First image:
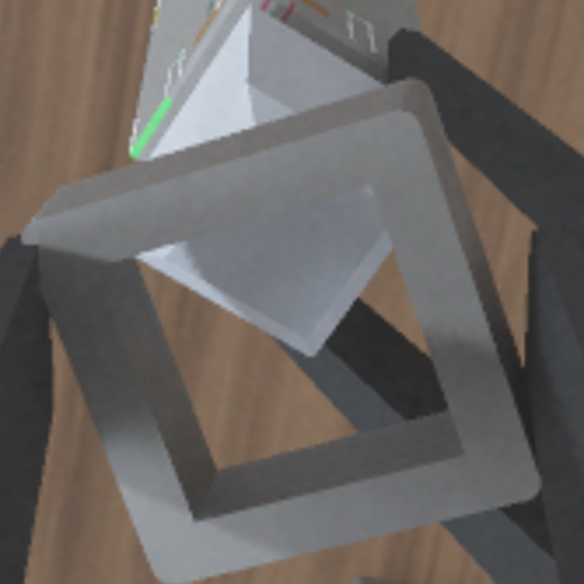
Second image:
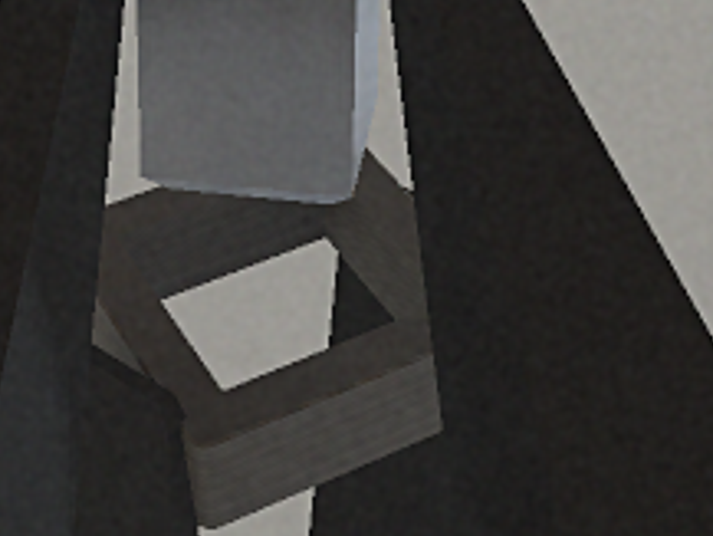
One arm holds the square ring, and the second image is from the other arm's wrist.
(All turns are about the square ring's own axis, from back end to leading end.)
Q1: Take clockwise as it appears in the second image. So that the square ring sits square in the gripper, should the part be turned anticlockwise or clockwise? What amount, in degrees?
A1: Anticlockwise, 19°
